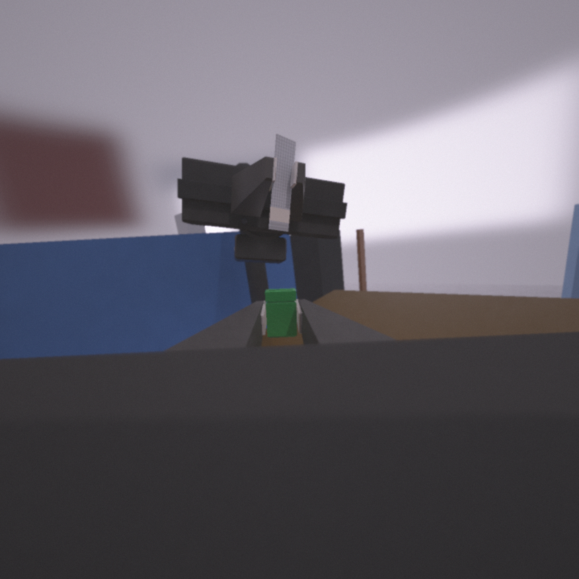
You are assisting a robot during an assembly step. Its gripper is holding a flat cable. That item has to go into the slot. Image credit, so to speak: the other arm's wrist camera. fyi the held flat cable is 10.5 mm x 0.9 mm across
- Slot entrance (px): (280, 289)
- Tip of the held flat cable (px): (278, 230)
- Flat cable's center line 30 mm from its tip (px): (284, 162)
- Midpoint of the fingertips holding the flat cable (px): (285, 171)
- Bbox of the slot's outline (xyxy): [268, 288, 292, 290]
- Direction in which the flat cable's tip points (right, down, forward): [-0.10, 0.98, 0.20]
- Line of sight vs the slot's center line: 77.7°
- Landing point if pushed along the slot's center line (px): (280, 287)
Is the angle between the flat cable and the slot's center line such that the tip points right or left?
Left
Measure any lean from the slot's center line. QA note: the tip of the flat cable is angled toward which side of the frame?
Left
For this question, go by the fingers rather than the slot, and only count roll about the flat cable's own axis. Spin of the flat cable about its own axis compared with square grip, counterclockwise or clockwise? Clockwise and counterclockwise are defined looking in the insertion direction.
Counterclockwise
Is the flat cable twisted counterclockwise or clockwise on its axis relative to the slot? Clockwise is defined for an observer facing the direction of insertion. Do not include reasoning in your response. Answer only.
Counterclockwise
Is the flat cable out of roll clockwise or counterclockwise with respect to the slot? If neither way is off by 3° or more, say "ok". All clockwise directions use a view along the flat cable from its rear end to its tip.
Counterclockwise
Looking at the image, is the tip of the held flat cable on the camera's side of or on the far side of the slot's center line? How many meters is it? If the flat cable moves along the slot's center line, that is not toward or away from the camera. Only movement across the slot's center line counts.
Can't tell exactly from this view: probably between 0.001 m to the camera's side and 0.009 m to the far side. A closer look or another angle would help.
